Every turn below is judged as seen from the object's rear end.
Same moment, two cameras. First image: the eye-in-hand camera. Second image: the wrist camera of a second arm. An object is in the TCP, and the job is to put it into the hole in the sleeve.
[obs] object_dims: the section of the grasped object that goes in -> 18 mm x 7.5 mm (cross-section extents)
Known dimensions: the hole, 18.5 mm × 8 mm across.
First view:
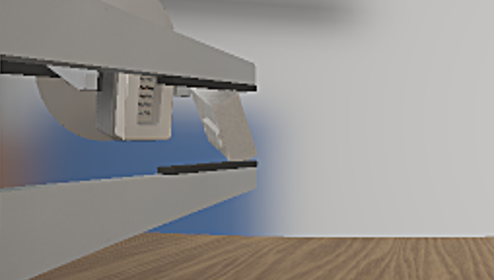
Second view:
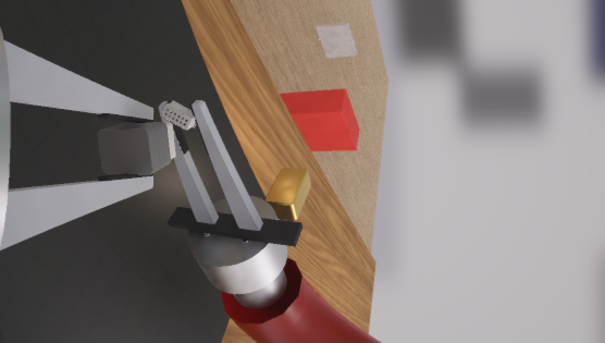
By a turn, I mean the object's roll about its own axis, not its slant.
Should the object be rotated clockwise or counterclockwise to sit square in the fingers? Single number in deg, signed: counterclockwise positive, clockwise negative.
-31
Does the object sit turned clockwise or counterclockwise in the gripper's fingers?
Counterclockwise
